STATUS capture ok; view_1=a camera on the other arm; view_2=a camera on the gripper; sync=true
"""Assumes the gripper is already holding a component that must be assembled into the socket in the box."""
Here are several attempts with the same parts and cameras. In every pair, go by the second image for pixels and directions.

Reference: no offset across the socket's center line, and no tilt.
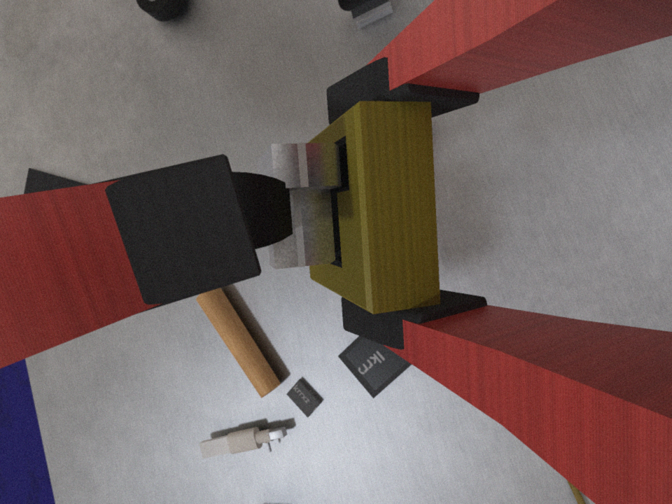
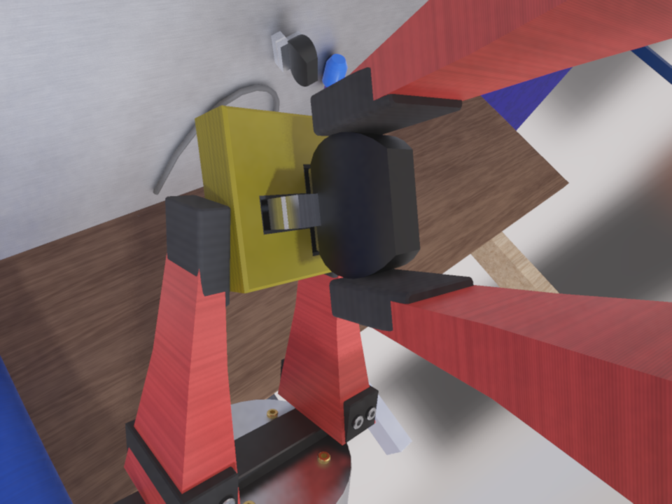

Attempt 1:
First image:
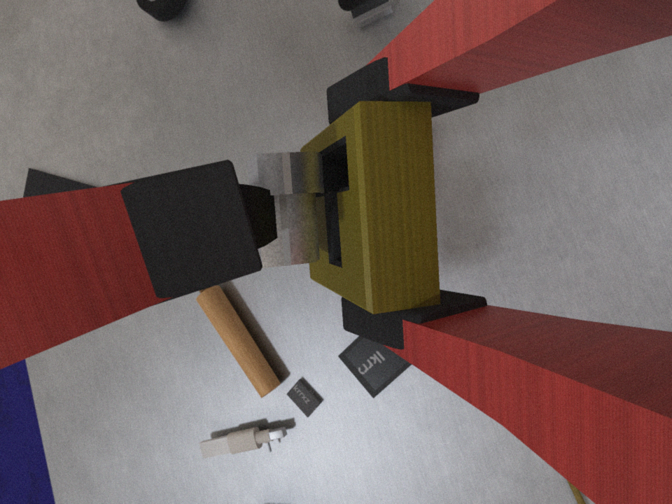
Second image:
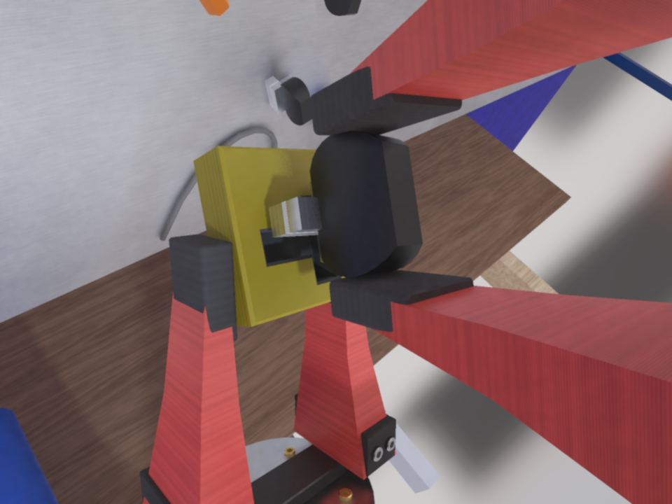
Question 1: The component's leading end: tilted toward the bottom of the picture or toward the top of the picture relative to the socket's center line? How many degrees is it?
down, 1 degree
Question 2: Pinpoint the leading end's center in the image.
(304, 222)
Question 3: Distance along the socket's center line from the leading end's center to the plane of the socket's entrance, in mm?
3.1 mm
